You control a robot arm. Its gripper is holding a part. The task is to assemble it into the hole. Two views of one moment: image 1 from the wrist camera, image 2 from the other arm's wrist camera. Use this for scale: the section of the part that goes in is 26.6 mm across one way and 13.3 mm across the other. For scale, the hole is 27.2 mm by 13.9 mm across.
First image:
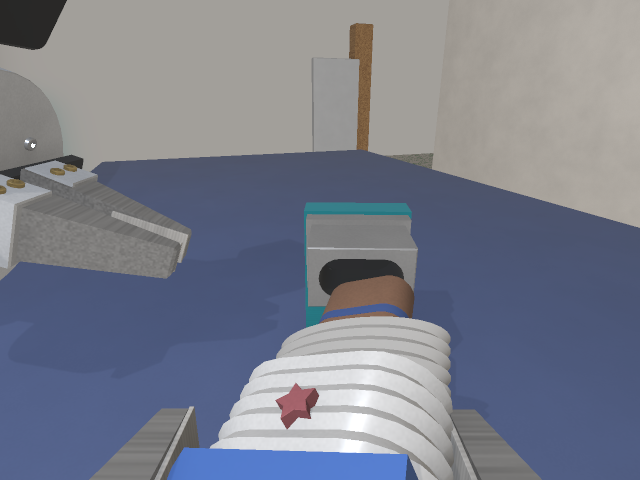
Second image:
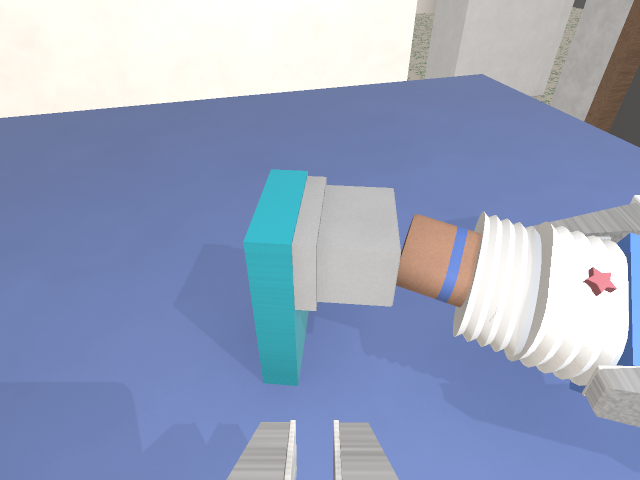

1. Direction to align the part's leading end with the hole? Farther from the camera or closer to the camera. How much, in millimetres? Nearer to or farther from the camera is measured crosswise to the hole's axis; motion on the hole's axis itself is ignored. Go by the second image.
4.9 mm closer

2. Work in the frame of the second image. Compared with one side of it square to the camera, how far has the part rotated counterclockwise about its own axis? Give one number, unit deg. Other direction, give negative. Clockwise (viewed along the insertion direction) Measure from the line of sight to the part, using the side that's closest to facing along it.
-32

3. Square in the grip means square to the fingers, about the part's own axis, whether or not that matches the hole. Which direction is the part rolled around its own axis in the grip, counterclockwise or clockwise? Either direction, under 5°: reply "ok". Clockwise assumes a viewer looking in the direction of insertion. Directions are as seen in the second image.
counterclockwise

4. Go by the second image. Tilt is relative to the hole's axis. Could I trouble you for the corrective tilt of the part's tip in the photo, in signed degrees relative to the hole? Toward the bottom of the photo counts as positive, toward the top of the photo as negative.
+15°

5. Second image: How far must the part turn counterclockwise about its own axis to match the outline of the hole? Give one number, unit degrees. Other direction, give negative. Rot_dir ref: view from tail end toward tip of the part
-21

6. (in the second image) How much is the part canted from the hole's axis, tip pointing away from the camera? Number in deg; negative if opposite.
+6

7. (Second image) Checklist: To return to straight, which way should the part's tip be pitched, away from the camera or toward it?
The tip should be pitched 6° toward the camera.
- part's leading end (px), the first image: (371, 295)
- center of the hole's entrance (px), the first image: (361, 279)
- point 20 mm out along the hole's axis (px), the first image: (365, 312)
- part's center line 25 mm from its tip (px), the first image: (355, 353)
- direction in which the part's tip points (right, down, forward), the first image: [0.28, -0.47, 0.84]
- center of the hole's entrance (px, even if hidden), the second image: (393, 244)
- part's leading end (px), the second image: (403, 247)
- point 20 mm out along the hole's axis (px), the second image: (457, 247)
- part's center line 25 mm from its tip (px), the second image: (479, 272)
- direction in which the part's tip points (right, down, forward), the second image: [-0.93, -0.31, 0.17]
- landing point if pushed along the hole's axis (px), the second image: (391, 247)
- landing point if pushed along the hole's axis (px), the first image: (370, 289)
